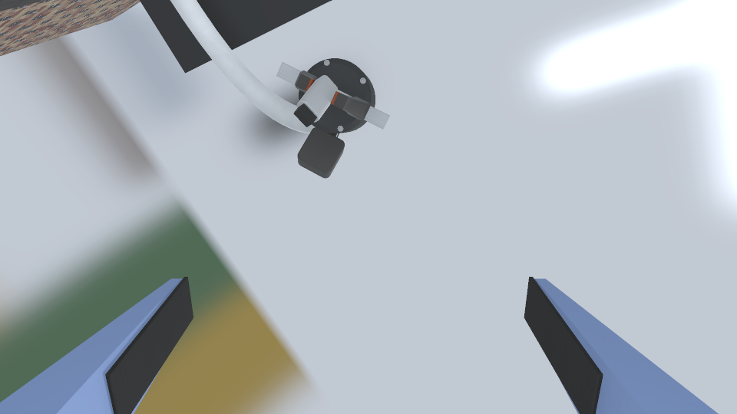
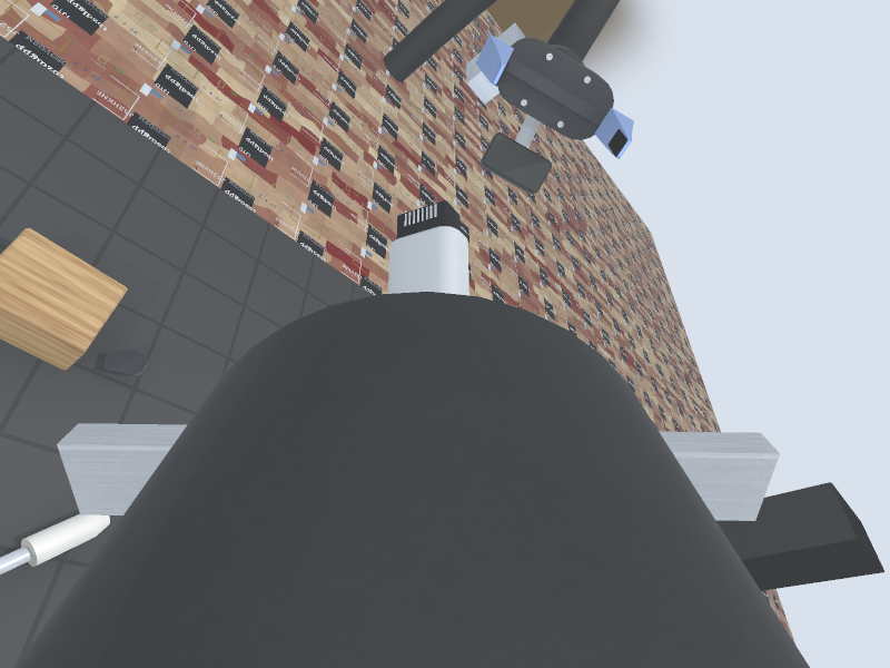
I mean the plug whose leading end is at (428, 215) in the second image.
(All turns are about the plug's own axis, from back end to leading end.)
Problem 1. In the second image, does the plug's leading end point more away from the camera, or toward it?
away

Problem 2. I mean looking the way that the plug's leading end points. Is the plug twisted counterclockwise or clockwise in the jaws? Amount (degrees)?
30.3° counterclockwise

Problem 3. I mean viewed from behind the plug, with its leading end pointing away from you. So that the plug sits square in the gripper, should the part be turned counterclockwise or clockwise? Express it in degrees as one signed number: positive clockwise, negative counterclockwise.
30.3

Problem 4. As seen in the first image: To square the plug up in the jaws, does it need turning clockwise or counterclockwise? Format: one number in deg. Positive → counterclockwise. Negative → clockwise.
30.3
